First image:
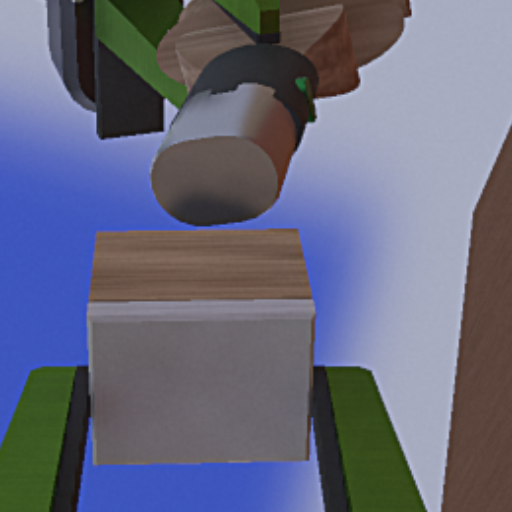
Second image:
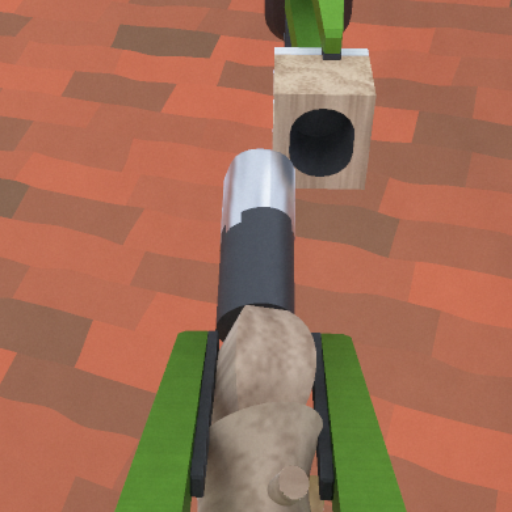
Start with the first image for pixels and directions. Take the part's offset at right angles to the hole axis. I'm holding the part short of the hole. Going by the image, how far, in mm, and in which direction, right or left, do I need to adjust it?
3.9 mm, left
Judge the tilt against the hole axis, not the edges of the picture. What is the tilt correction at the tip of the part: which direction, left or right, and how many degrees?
Right, 14°
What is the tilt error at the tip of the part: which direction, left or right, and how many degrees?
Left, 14°
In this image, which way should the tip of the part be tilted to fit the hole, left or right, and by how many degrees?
Right, 14 degrees
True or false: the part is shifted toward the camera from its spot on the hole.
True
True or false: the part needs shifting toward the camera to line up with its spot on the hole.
False
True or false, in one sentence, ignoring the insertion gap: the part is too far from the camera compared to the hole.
False, it is not too far from the camera.
